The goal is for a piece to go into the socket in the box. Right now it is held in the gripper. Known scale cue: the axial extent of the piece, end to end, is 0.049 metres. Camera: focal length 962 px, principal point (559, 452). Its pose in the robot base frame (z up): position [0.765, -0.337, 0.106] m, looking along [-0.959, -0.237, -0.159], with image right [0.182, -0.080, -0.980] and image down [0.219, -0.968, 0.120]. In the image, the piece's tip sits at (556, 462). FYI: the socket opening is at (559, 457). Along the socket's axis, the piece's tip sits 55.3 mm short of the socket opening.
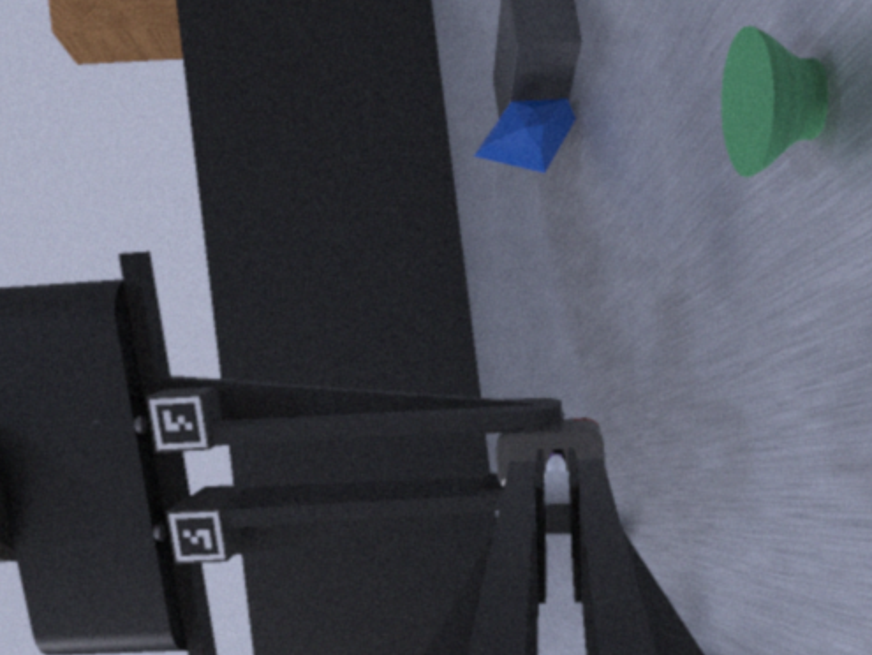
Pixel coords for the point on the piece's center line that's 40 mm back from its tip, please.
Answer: (557, 506)

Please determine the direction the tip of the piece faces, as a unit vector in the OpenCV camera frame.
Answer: [-0.01, -0.20, 0.98]

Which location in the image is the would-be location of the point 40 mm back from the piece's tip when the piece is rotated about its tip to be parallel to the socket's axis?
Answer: (557, 513)

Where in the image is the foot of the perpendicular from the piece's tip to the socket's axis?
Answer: (561, 513)

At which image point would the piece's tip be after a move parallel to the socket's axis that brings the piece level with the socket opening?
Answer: (554, 415)

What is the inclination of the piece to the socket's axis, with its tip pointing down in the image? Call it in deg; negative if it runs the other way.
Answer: 2

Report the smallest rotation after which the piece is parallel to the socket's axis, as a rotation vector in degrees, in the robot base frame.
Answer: [0, 0, -2]

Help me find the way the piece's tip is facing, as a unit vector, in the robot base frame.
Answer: [-0.98, -0.04, -0.17]

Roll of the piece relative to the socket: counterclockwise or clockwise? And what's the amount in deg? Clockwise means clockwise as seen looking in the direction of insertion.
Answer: Hard to tell from this view: probably between 22° clockwise and 5° counterclockwise. A closer look or another angle would help.

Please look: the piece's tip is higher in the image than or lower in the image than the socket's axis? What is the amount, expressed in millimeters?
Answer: higher, 12 mm

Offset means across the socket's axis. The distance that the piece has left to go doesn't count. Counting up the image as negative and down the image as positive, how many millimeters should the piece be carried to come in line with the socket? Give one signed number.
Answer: +12 mm

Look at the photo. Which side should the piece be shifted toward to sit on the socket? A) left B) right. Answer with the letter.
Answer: B

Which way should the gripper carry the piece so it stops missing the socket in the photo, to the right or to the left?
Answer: It should carry it to the right.

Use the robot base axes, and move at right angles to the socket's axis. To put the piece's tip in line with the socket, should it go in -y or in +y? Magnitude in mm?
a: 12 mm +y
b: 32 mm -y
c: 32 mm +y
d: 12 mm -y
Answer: d
